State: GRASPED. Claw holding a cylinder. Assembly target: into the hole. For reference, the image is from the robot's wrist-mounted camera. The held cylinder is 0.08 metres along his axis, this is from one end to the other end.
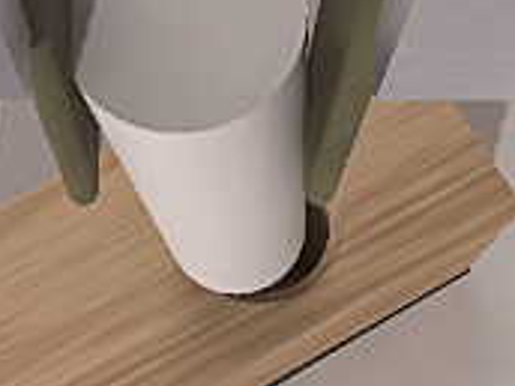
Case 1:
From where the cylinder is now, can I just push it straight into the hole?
No. Tilt the cylinder's tail end 3.8 deg right and 2.2 deg toward the top of the picture, pivoting on its tip. Move the cylinder 3.8 mm right and 3.0 mm toward the top of the picture. Then guide it straight in.

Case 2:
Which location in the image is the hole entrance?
[260, 221]

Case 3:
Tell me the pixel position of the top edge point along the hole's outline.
[259, 154]

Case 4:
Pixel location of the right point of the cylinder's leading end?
[305, 224]

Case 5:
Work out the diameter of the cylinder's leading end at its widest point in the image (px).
138

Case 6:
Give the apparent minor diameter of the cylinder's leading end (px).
134

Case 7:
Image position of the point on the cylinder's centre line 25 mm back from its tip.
[225, 182]

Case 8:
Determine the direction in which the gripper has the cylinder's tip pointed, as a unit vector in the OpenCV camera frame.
[0.08, 0.25, 0.96]

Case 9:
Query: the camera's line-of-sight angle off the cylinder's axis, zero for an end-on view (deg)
12.6

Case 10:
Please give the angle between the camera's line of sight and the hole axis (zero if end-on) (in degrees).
14.8

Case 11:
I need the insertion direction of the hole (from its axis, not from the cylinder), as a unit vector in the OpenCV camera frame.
[0.02, 0.29, 0.96]

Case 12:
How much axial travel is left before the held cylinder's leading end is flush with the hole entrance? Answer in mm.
Can't tell exactly from nearly end-on: roughly 4 to 23 mm. A look from the side would help.

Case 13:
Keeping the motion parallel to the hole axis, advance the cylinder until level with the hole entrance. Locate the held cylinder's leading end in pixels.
[235, 240]
